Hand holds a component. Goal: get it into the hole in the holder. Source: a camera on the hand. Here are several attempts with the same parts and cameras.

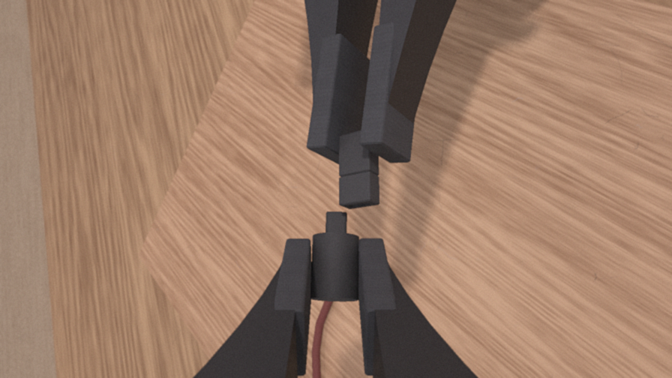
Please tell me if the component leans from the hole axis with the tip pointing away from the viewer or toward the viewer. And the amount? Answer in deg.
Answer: 1.2° away

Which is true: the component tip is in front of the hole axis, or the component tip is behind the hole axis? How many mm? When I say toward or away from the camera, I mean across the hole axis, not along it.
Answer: 8.2 mm behind

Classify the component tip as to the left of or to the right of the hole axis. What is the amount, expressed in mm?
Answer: 7.3 mm left

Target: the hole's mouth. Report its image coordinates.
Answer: (359, 205)

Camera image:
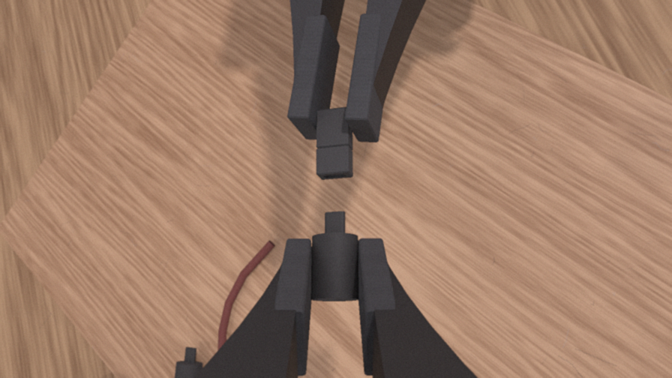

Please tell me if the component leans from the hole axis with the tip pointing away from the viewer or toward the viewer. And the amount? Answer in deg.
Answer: 0.0°

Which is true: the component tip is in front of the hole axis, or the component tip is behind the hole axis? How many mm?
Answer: 0.0 mm

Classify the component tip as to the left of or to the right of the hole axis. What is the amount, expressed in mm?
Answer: 0.1 mm right

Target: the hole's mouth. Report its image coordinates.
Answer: (334, 176)

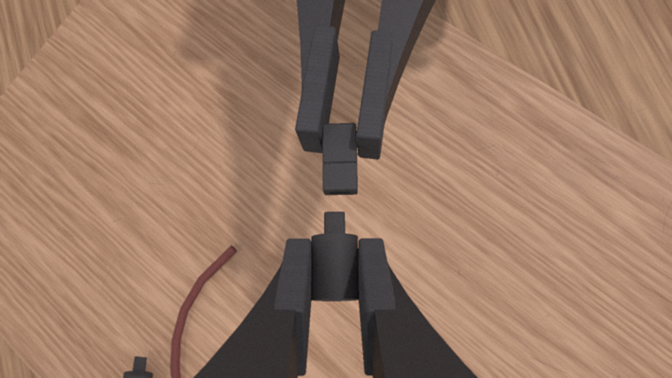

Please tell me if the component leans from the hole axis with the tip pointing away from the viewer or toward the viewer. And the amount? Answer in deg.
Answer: 0.0°

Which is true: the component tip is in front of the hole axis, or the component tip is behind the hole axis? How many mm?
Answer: 0.0 mm

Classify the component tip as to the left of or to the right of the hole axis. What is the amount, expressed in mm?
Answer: 2.0 mm left

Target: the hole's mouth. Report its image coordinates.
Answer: (340, 192)

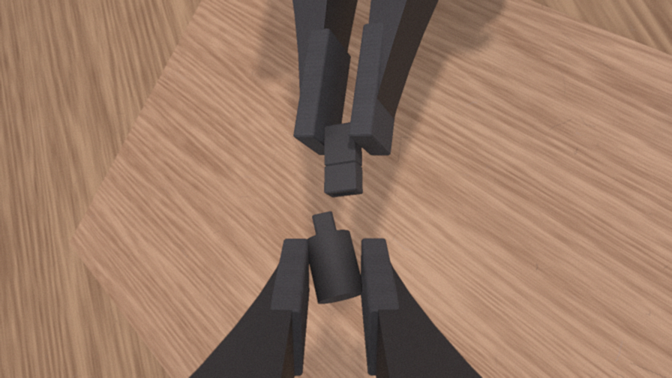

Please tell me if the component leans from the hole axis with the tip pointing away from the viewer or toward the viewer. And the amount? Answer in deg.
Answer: 4.9° away

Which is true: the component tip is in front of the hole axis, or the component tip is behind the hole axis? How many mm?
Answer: 2.8 mm behind

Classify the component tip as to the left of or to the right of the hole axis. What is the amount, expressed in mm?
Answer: 7.2 mm left

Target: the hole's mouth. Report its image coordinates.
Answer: (343, 193)
